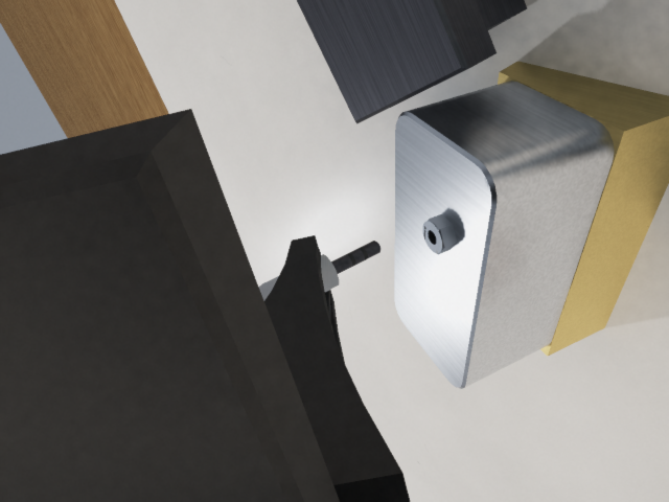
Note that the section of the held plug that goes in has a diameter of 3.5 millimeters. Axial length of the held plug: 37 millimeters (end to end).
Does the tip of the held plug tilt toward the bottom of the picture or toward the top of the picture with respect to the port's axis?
up
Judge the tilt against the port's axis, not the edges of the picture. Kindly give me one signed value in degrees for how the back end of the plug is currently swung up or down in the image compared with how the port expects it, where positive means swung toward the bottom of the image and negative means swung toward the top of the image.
+5°
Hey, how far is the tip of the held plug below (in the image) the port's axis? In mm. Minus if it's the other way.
-2.9
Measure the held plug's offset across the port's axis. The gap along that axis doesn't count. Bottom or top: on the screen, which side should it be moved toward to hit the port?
bottom
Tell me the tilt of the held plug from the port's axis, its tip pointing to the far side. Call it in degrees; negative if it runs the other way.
1
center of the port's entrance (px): (432, 237)
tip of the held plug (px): (378, 245)
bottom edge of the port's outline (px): (435, 244)
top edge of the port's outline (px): (429, 230)
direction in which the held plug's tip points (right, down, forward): [0.85, -0.42, 0.31]
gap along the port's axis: 15.0 mm
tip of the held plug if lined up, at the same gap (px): (382, 256)
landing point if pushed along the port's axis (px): (428, 226)
